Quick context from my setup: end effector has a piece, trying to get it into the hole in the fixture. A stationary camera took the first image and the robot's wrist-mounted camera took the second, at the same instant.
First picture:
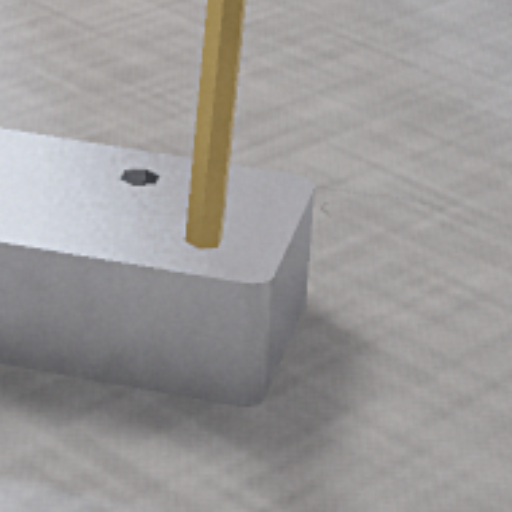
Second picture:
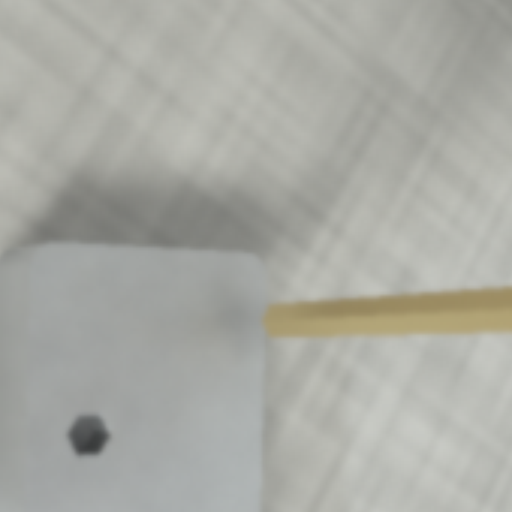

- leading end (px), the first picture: (203, 241)
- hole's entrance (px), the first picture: (140, 176)
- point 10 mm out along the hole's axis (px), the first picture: (143, 113)
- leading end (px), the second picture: (276, 320)
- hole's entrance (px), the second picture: (89, 435)
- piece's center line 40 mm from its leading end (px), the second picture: (485, 311)
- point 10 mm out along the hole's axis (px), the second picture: (117, 444)
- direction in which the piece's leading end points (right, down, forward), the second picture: [-0.48, 0.04, 0.88]
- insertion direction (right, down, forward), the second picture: [-0.43, 0.00, 0.90]
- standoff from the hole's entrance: 0.0046 m
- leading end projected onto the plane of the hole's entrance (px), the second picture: (260, 320)
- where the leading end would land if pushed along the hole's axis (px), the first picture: (201, 272)
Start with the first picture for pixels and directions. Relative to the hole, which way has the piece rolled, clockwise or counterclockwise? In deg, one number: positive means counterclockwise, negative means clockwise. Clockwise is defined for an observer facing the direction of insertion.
2
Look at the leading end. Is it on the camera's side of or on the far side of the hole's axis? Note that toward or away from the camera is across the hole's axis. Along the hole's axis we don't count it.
camera's side
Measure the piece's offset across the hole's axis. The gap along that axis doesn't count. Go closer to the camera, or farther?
Farther.
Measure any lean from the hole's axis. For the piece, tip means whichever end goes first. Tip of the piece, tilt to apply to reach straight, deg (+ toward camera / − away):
4°
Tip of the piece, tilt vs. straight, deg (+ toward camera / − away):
-4°
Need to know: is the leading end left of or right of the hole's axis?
right
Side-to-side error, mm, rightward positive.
9.2 mm
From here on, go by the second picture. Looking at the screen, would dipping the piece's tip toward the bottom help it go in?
No
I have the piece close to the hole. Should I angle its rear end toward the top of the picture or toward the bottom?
Bottom
